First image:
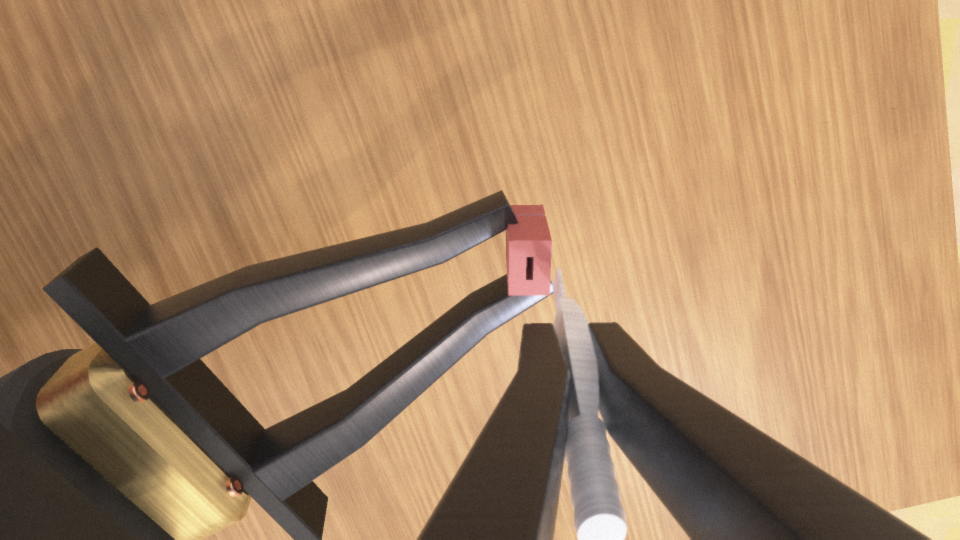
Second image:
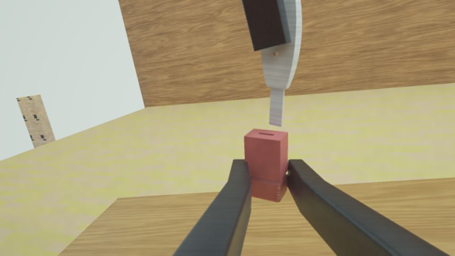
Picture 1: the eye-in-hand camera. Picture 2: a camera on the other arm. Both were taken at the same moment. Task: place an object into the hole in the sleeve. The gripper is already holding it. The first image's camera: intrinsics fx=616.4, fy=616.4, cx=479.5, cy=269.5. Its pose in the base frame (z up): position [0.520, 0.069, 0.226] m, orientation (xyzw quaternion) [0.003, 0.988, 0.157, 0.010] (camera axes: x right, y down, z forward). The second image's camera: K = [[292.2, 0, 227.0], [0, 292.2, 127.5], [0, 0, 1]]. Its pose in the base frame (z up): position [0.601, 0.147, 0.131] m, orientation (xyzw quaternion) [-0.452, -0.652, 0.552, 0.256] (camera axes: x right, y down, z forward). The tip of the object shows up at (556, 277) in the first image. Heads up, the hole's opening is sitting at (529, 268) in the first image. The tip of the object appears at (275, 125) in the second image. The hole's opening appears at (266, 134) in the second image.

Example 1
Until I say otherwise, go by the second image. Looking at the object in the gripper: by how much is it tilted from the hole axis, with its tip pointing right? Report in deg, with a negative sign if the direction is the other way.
-3
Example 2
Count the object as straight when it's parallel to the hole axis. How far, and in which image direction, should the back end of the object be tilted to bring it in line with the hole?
3° to the left
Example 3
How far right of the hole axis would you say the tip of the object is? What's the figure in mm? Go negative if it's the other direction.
3.2
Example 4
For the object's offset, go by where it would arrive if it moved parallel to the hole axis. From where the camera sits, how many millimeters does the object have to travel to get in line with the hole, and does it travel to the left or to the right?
3.2 mm, to the left
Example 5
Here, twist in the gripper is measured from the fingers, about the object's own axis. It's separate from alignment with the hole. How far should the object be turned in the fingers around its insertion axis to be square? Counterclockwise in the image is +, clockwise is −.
8°
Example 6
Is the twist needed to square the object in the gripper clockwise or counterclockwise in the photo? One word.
counterclockwise
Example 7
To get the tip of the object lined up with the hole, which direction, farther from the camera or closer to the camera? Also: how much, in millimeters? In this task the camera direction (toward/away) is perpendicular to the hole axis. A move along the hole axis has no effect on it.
4.8 mm closer
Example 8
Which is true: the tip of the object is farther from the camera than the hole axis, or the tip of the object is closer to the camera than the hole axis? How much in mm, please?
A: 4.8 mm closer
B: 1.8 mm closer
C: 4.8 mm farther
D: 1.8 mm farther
C
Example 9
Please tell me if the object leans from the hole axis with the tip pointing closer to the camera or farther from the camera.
Farther
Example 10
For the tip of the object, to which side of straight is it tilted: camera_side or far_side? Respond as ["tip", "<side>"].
["tip", "far_side"]
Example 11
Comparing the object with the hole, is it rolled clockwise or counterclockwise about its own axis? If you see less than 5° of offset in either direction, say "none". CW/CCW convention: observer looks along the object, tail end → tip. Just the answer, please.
Clockwise
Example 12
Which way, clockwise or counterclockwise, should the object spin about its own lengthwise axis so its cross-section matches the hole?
Counterclockwise
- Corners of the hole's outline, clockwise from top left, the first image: (526, 256), (533, 256), (532, 280), (525, 280)
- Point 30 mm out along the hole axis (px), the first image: (540, 344)
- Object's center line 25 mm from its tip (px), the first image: (569, 348)
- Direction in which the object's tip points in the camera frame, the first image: [0.02, -0.48, 0.88]
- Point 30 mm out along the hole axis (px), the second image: (265, 42)
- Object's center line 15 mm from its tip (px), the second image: (278, 83)
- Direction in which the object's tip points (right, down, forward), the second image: [0.00, 0.94, 0.35]
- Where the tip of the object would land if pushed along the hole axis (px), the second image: (275, 129)
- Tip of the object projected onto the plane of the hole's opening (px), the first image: (555, 274)
